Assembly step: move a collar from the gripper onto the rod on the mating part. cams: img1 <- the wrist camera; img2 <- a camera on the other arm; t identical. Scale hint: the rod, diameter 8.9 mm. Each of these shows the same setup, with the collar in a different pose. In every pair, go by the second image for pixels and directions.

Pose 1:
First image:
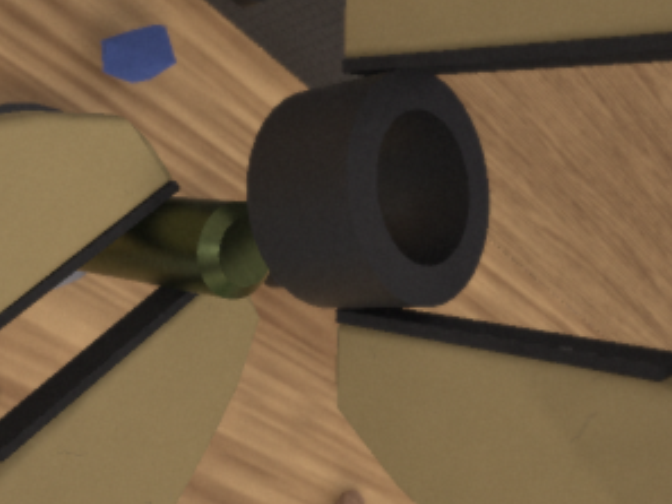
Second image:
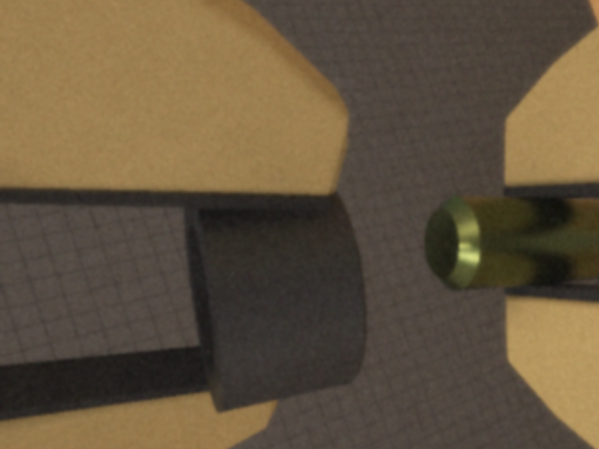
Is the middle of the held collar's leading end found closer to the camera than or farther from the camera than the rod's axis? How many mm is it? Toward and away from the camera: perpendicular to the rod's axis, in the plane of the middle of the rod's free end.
4.3 mm farther

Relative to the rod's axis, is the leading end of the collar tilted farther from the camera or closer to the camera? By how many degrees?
6° closer

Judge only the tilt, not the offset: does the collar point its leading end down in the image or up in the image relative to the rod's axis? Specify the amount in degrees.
4° up

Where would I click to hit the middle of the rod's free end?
[441, 243]

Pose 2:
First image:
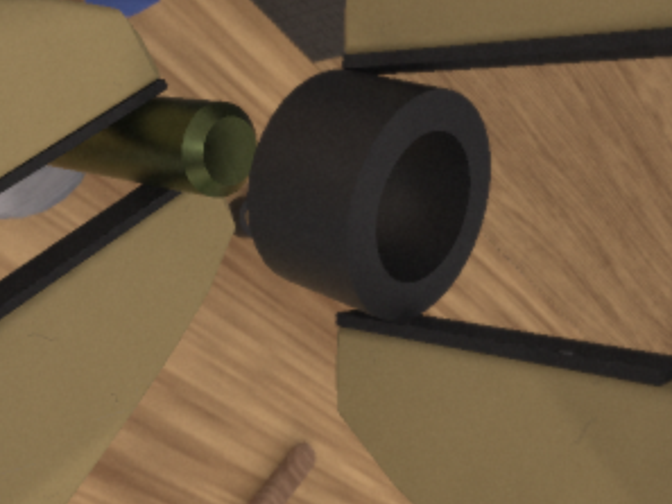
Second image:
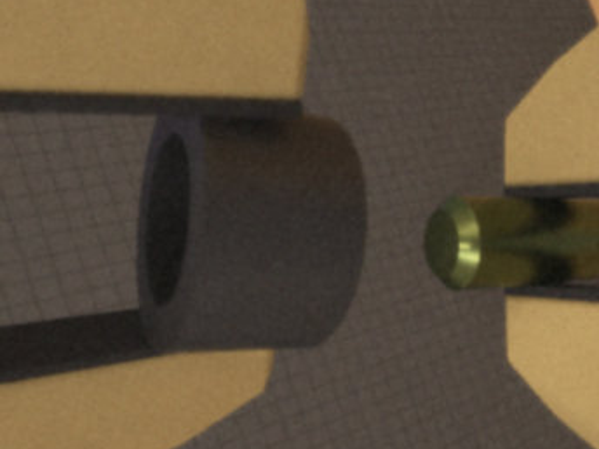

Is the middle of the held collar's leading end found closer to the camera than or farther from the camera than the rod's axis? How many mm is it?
0.4 mm closer

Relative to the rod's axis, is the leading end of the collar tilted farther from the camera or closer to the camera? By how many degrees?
3° farther

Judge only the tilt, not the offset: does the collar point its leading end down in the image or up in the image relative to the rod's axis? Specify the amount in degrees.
6° down

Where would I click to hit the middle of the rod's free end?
[441, 243]

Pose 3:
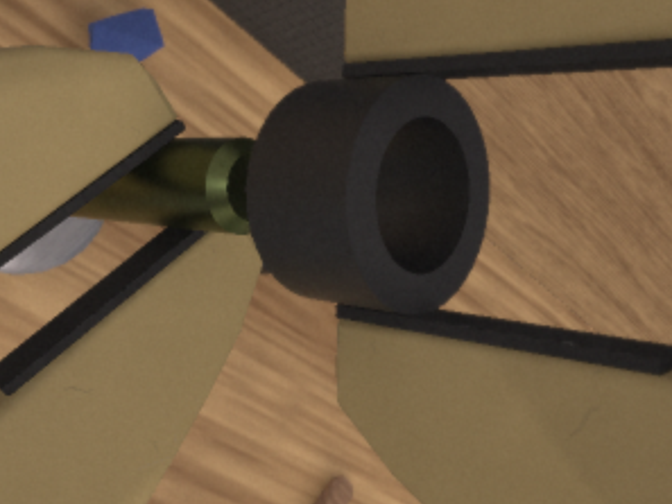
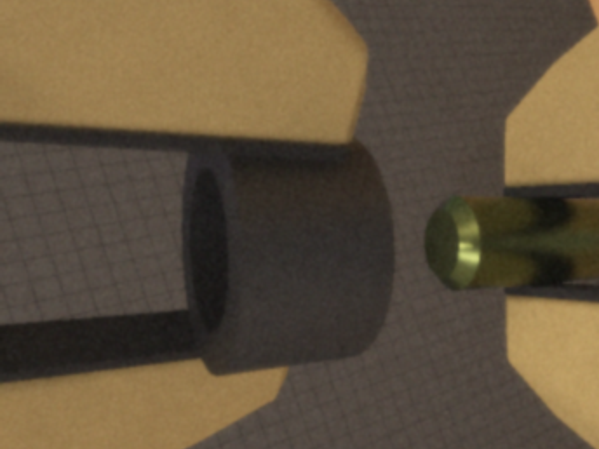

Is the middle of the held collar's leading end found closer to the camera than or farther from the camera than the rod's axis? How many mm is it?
0.0 mm

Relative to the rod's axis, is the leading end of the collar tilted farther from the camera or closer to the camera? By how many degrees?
0°

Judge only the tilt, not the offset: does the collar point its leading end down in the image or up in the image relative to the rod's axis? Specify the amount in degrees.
0°

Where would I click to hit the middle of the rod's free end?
[441, 243]

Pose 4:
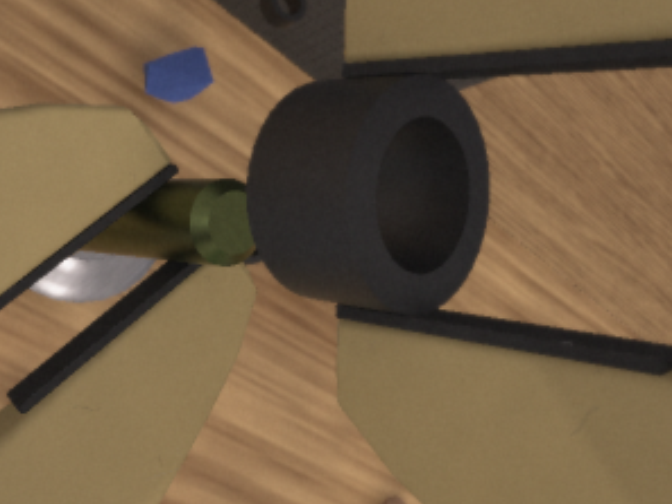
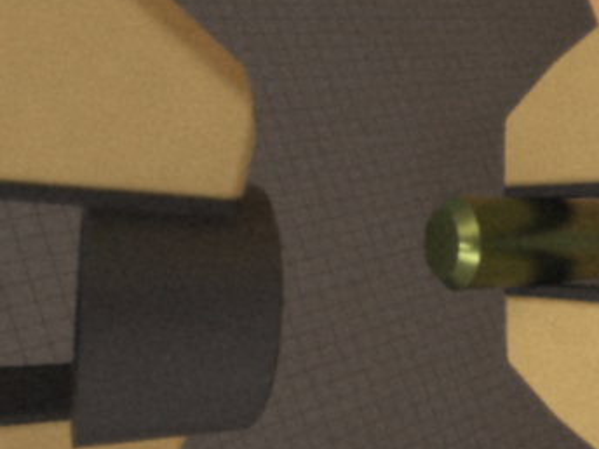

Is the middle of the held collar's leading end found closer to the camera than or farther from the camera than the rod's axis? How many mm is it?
0.2 mm farther

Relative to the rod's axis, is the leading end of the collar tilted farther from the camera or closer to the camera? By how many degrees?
2° closer

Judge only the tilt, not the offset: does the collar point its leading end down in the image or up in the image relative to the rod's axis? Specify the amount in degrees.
5° down

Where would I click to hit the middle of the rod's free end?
[441, 243]

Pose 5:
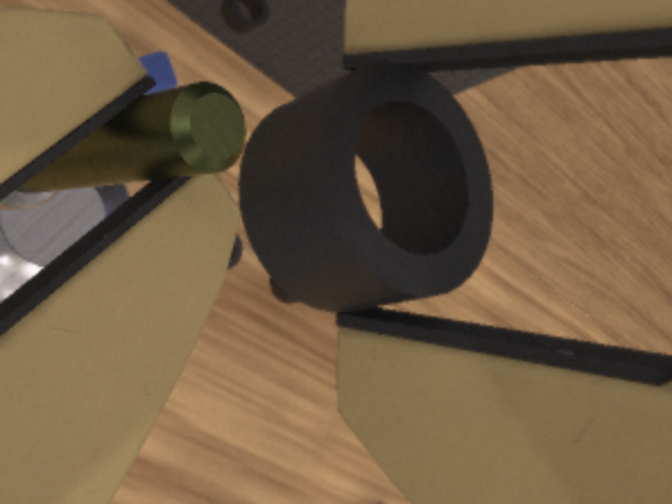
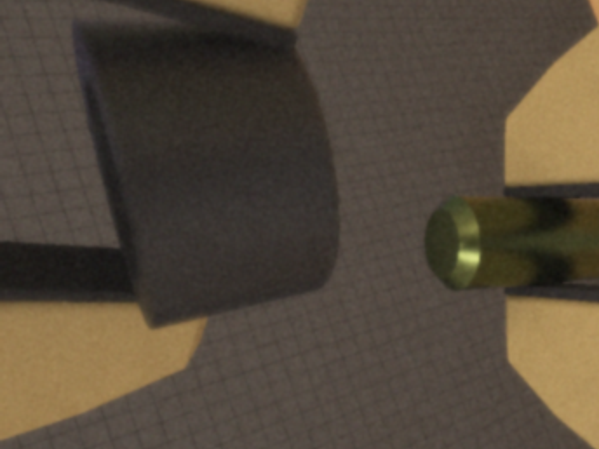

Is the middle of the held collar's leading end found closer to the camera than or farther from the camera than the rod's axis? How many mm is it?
5.3 mm closer

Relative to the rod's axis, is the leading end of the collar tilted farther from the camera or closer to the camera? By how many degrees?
2° closer

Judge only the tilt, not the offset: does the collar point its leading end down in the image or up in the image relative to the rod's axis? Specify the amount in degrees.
10° up

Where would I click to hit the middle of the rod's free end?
[441, 243]
